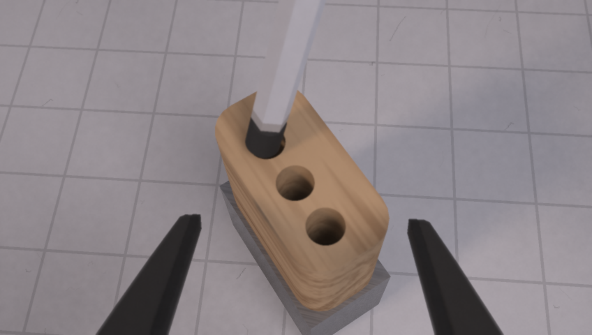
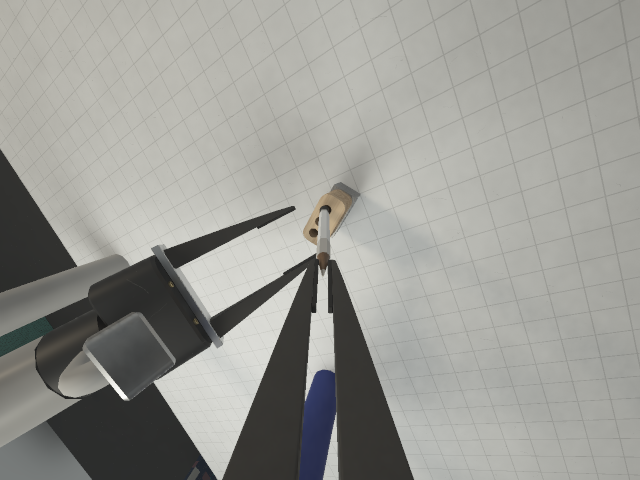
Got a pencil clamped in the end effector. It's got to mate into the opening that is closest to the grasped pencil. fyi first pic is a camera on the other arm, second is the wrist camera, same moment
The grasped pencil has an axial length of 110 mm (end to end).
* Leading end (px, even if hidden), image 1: (261, 145)
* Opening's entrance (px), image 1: (266, 142)
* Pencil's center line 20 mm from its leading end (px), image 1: (276, 94)
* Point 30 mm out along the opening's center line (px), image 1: (256, 76)
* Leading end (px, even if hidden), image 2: (324, 209)
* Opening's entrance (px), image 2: (326, 210)
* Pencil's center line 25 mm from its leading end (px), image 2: (324, 219)
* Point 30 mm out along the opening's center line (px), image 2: (317, 216)
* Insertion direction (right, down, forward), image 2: [0.27, -0.30, 0.91]
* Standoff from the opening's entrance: 1.1 mm
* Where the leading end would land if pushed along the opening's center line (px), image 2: (324, 209)
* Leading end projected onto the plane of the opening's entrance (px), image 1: (262, 147)

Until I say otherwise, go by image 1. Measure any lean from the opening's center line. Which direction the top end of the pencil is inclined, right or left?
It is inclined to the right.

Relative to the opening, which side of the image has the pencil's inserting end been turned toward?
Left

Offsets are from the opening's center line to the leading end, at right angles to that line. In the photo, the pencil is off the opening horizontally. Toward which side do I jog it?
The right side

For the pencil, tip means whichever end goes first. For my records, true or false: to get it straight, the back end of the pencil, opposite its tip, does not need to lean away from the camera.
True

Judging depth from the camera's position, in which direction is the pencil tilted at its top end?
Away from the camera's position

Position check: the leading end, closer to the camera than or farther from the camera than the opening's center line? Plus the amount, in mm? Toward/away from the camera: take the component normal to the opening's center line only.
1.2 mm closer

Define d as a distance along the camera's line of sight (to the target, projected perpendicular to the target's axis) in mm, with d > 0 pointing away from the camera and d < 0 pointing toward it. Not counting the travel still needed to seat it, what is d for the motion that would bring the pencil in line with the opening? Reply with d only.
1.2

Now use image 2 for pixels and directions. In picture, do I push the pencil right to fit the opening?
Yes
